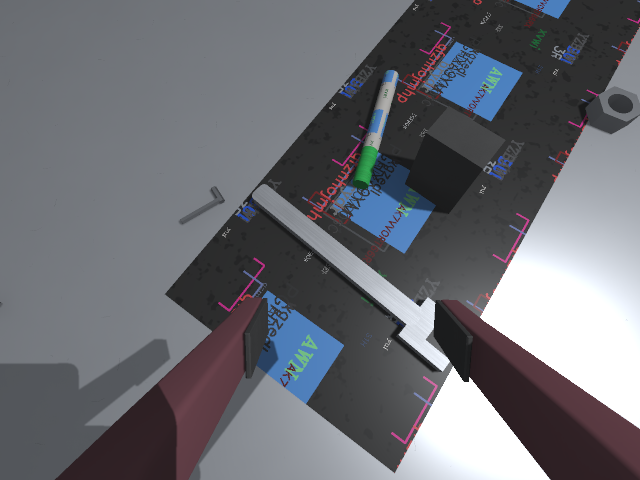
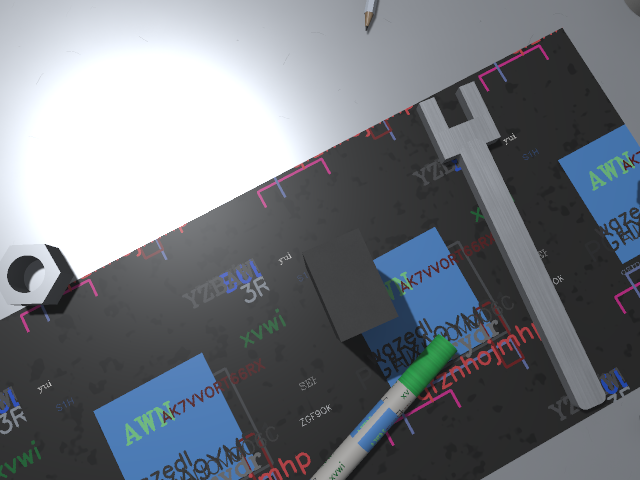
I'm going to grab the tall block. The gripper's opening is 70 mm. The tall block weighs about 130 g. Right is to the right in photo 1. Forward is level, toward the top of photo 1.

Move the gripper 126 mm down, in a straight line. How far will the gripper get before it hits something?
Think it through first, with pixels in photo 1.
Path of the gripper's tip: (350, 316) to (340, 341)
Height above the table: 167 mm to 41 mm
Nothing is in the way.
Answer: All the way

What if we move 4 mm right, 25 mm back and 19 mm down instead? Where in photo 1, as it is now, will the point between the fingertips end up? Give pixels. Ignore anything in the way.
(358, 378)

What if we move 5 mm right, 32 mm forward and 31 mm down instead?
(355, 264)

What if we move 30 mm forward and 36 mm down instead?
(345, 271)

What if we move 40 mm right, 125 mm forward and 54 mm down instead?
(399, 142)

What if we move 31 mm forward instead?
(347, 246)

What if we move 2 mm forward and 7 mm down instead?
(349, 314)

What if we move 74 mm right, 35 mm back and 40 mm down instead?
(499, 399)

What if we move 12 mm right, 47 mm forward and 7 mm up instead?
(376, 208)
